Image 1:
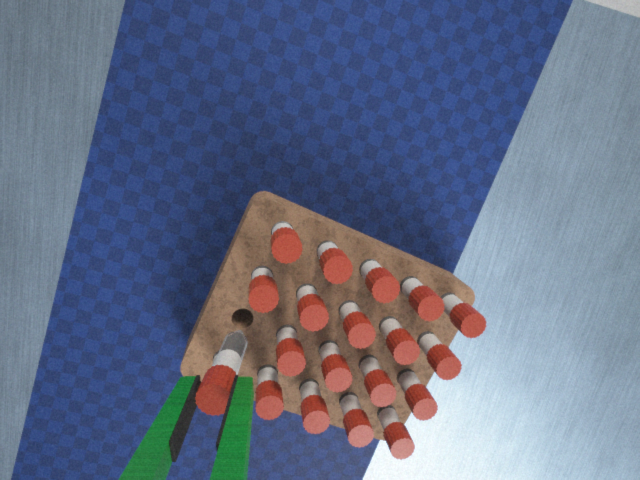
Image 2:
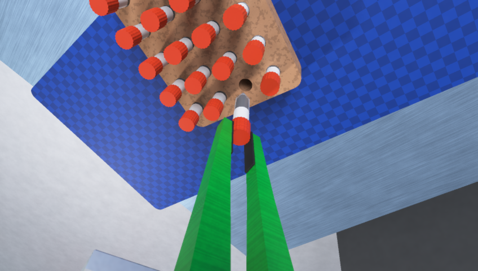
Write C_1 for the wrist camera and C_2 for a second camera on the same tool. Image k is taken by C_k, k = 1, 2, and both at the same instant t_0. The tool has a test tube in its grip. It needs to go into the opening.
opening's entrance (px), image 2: (245, 85)
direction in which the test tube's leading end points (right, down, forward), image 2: [0.06, -0.63, 0.77]
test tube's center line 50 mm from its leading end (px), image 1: (215, 394)
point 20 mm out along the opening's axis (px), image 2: (241, 95)
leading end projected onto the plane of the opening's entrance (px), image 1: (240, 318)
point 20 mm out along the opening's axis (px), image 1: (241, 336)
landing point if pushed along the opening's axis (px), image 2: (246, 86)
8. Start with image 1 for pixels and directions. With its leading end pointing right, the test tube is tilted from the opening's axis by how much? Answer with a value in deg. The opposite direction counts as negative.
9
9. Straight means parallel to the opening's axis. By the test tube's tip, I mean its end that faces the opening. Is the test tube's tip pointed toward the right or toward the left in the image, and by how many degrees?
Toward the right, 9°
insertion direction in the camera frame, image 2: [0.18, -0.55, 0.81]
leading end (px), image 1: (239, 332)
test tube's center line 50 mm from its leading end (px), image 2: (239, 134)
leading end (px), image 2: (243, 94)
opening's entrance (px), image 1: (242, 318)
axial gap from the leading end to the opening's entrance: 16.1 mm
